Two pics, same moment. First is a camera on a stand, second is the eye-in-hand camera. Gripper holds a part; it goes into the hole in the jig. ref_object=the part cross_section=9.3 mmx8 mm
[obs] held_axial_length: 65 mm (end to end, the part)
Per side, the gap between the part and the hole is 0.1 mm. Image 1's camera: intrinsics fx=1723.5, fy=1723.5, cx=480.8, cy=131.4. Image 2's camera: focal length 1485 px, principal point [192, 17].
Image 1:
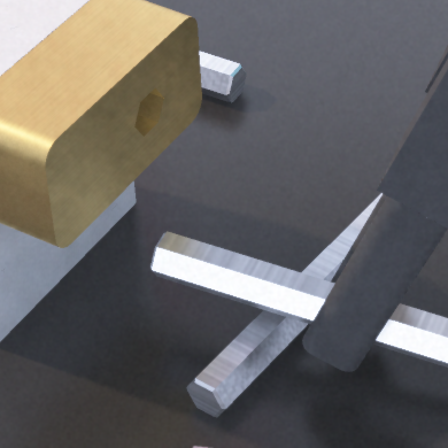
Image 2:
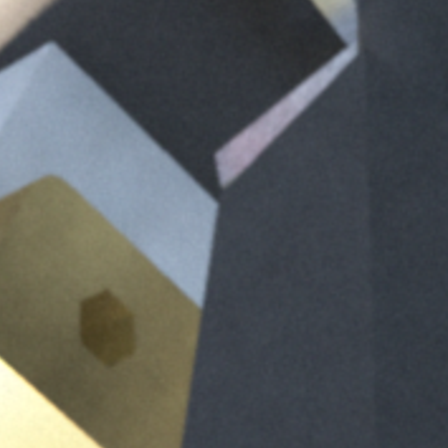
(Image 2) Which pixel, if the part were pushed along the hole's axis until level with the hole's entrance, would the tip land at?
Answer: [218, 187]

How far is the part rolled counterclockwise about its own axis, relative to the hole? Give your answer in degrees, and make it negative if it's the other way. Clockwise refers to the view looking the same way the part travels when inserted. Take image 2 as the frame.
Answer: 0

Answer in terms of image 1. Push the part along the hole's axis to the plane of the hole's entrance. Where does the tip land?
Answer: [141, 245]

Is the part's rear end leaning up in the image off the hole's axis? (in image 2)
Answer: yes

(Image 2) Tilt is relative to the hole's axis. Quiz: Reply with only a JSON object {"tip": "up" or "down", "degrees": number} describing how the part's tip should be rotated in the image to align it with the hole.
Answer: {"tip": "up", "degrees": 11}

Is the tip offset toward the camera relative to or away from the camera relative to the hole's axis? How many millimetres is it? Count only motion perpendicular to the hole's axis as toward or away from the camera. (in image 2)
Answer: 27.6 mm away

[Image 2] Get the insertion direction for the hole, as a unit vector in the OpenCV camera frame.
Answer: [-0.68, 0.38, 0.63]

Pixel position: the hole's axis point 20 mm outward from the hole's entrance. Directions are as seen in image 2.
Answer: [227, 282]

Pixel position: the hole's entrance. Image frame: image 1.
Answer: [149, 112]

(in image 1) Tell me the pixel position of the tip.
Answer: [159, 253]

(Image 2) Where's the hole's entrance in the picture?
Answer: [107, 327]

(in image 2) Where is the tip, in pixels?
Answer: [240, 177]

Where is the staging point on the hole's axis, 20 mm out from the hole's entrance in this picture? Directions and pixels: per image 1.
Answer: [241, 146]

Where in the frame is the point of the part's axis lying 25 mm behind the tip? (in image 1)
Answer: [280, 290]

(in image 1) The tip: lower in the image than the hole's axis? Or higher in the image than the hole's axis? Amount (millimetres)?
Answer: 24.0 mm lower

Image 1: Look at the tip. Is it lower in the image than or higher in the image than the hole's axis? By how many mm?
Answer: 24.0 mm lower
